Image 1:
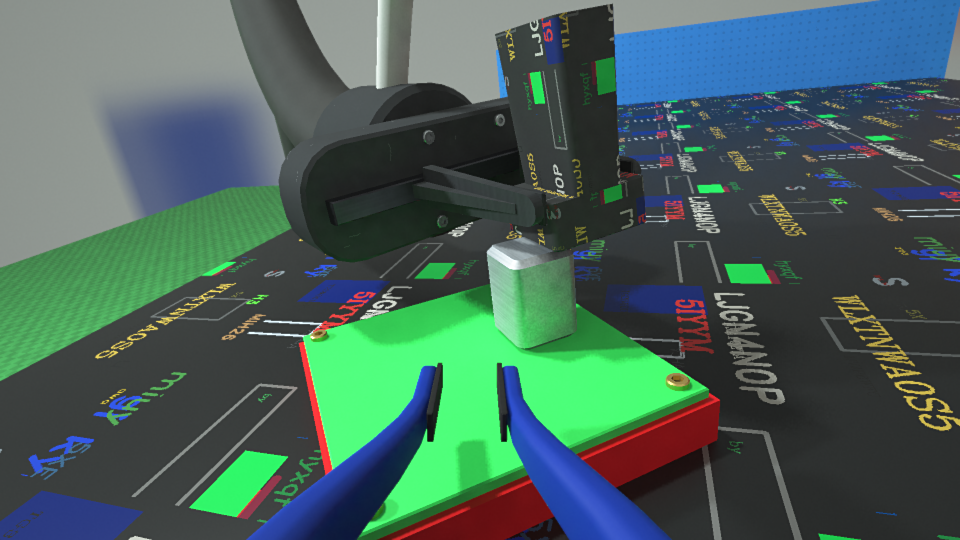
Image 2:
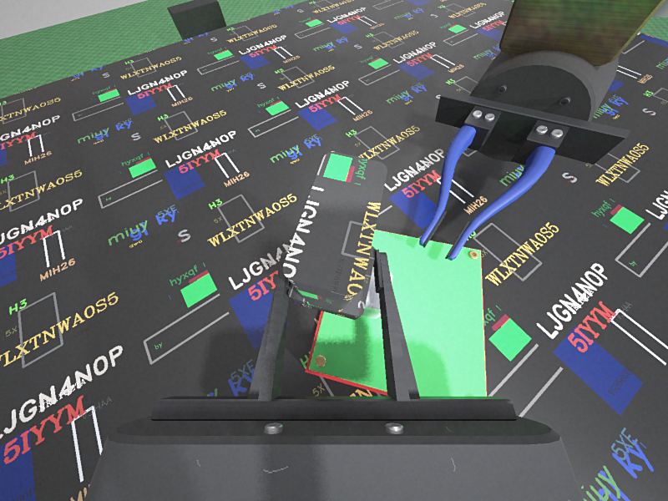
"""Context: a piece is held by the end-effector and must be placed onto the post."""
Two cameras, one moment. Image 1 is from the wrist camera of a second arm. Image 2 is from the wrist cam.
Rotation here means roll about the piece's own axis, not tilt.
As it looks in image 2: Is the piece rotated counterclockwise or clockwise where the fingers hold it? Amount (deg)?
Clockwise, 14.7 degrees
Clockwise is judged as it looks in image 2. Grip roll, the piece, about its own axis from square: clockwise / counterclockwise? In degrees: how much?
Clockwise, 14.7 degrees
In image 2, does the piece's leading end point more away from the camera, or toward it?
Away
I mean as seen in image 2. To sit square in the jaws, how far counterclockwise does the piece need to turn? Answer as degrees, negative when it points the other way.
+14.7
